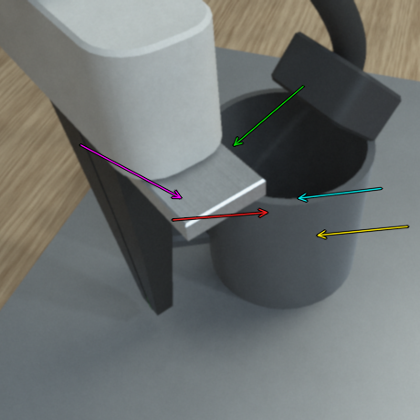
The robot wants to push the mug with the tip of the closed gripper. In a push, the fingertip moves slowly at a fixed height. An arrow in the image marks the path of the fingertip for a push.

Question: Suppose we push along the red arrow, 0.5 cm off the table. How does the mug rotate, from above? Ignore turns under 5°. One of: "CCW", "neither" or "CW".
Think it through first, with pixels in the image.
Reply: The push goes from (172, 219) to (266, 212).
In the image, it goes mostly right.
The center of mass is at (272, 209). Projected to the push's height, it's at (272, 243).
The push's line passes above the center of mass.
Pushing right, above the center of mass, turns it clockwise.
Answer: CW
